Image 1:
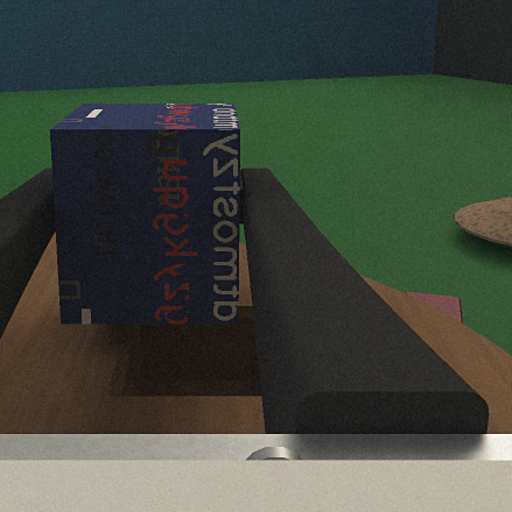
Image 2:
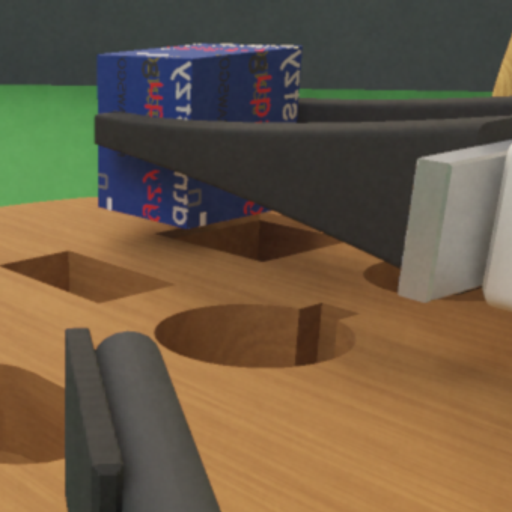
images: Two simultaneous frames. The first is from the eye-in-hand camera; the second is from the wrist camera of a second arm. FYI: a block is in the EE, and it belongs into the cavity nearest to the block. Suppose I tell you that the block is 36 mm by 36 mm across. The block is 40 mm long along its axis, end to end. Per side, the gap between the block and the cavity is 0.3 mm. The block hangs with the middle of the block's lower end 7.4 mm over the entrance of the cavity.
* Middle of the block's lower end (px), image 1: [156, 289]
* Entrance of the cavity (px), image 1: [216, 345]
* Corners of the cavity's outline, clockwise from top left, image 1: [138, 309], [293, 309], [314, 390], [119, 390]
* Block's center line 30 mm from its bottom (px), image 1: [153, 160]
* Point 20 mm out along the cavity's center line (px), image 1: [216, 256]
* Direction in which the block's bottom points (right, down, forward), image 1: [0.00, 0.97, 0.25]
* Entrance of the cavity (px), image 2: [261, 234]
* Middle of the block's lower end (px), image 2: [191, 207]
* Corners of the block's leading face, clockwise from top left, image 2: [97, 207], [196, 188], [290, 207], [186, 229]
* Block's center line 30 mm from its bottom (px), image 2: [195, 91]
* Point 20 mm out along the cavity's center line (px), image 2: [266, 158]
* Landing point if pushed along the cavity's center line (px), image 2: [190, 234]
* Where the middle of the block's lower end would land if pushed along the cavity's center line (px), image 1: [156, 319]
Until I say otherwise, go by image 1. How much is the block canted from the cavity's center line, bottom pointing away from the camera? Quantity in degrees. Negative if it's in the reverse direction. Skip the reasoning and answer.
0
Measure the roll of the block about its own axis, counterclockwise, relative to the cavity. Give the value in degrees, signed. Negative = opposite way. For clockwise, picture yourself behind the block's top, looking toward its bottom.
0
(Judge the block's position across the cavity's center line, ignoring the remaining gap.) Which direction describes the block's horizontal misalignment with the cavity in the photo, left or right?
Left
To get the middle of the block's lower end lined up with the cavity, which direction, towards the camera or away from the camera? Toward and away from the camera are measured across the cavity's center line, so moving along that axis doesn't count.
Towards
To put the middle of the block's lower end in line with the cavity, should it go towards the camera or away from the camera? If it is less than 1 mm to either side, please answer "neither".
Towards
